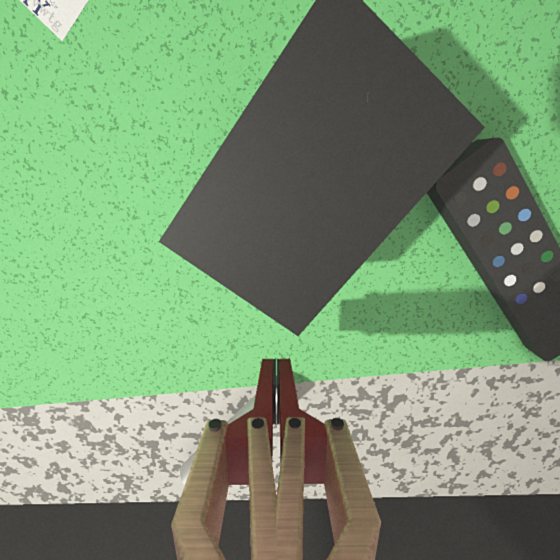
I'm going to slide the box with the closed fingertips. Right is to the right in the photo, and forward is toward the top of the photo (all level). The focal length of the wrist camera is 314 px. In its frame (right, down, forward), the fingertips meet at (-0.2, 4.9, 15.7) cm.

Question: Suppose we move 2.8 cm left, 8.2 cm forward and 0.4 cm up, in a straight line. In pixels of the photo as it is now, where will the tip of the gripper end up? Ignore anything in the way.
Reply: (205, 213)

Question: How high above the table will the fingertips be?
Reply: 7.0 cm

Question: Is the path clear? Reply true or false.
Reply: false

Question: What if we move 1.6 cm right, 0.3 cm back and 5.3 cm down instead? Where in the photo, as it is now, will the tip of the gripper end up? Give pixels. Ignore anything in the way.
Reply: (300, 330)
